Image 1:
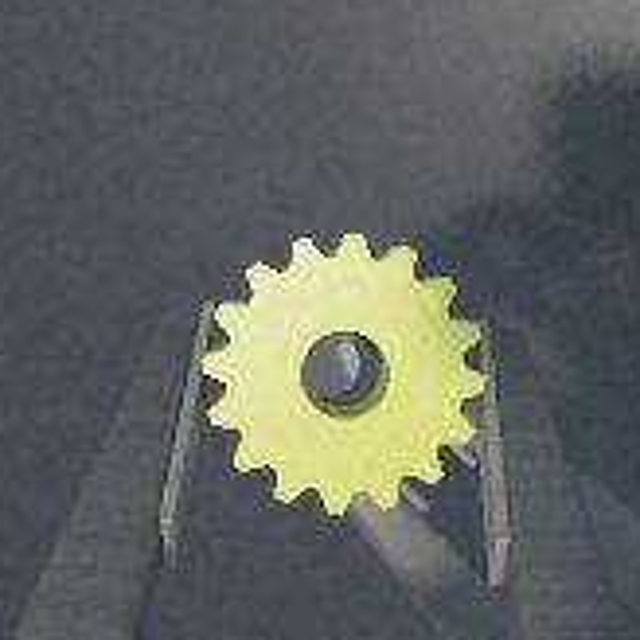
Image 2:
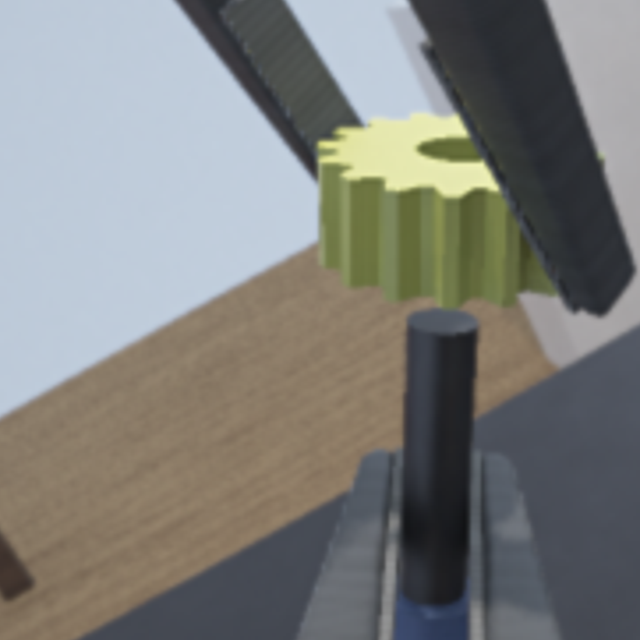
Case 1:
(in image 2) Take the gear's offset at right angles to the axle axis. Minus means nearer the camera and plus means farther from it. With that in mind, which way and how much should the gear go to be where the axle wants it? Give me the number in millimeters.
+1.3 mm
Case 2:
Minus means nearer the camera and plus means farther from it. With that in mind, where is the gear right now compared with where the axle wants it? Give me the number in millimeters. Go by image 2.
-1.3 mm
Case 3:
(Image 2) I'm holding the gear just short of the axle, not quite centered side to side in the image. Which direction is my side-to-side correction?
Leftward.
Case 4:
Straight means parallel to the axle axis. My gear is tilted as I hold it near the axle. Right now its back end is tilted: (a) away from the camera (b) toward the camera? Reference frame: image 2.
b
